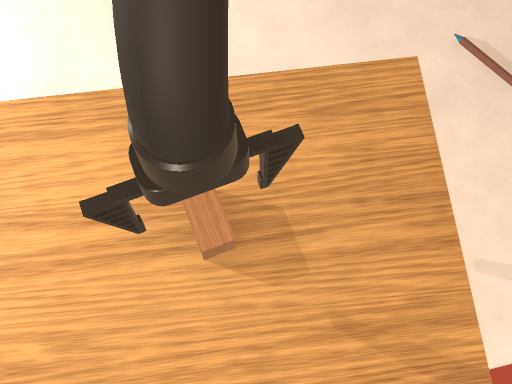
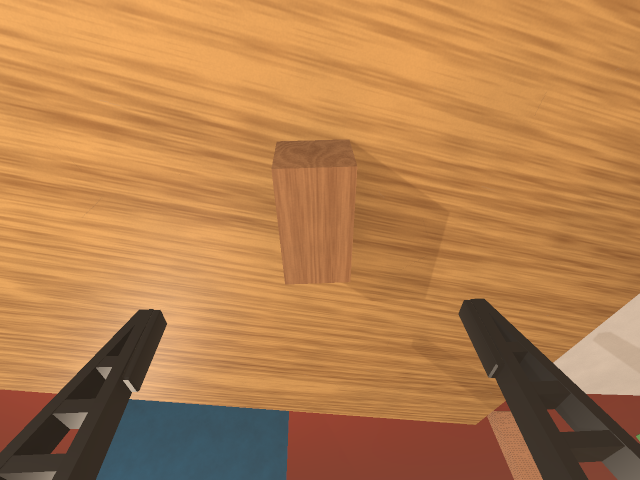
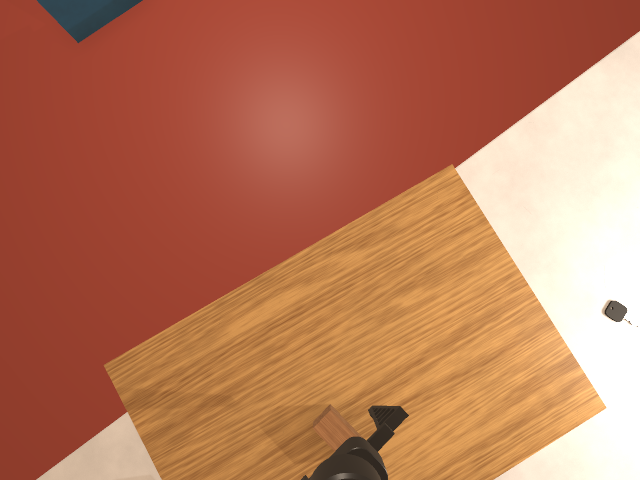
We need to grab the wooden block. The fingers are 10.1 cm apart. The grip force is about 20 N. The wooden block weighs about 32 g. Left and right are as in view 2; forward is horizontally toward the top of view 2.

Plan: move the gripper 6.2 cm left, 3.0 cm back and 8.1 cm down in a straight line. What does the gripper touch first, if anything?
The wooden block
